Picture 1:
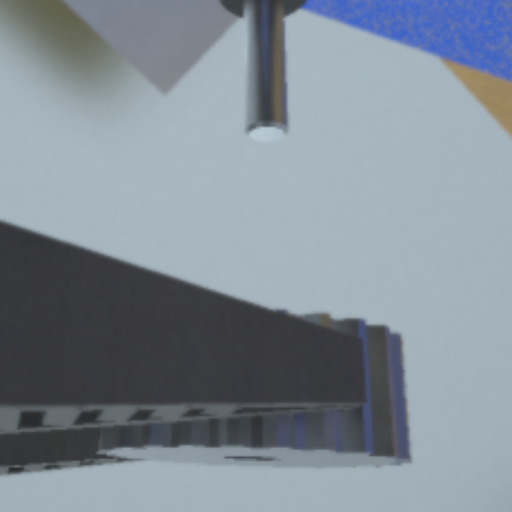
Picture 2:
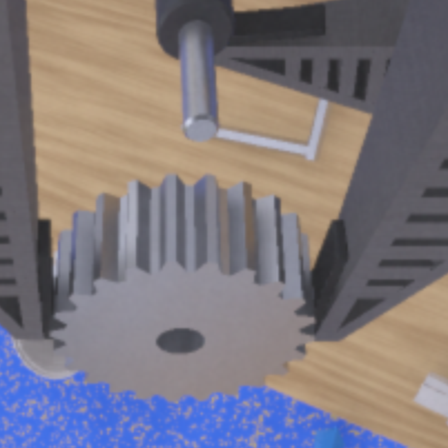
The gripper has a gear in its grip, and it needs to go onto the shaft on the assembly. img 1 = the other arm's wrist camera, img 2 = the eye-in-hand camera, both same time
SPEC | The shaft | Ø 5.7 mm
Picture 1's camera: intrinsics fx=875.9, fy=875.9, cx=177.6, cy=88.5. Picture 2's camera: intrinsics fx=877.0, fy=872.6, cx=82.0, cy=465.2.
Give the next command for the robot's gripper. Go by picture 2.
Shift the gear 4.1 mm right and 1.9 mm farther from the camera. Then guide it straight on.
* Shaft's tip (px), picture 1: x=266, y=134
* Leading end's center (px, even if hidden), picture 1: x=251, y=339
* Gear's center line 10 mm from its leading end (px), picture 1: x=251, y=427
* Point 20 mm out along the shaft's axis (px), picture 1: x=270, y=284
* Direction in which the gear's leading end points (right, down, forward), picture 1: [0.03, -0.90, 0.44]
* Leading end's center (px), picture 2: x=180, y=261
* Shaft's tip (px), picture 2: x=201, y=130
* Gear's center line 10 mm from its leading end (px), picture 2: x=180, y=320
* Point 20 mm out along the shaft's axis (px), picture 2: x=207, y=234
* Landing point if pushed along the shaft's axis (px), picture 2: x=174, y=124
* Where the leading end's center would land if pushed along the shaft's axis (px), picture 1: x=249, y=146

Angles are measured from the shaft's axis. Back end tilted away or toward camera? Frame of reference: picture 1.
away

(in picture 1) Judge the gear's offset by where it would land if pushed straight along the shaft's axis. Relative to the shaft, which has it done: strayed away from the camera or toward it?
away

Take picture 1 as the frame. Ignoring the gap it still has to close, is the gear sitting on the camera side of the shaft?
No
